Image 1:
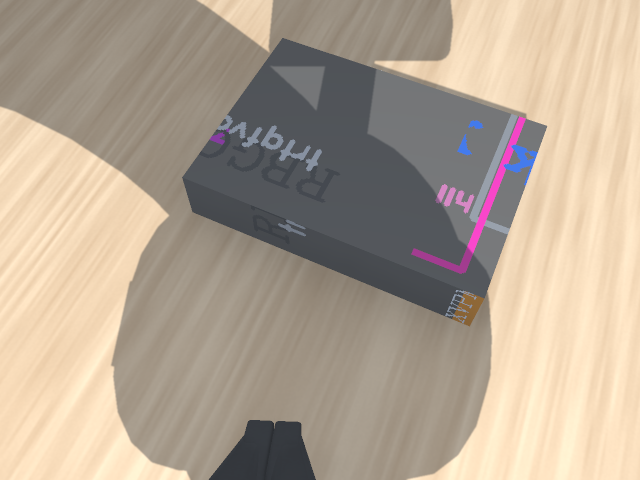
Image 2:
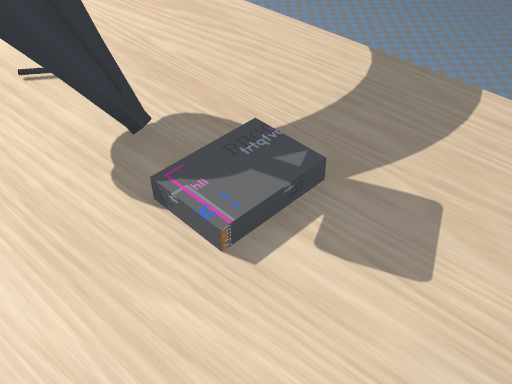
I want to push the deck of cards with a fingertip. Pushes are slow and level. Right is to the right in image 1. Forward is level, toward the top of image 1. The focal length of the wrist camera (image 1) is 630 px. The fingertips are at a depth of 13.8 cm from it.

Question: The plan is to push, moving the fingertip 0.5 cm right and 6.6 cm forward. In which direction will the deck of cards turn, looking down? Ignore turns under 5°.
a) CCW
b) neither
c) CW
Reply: c
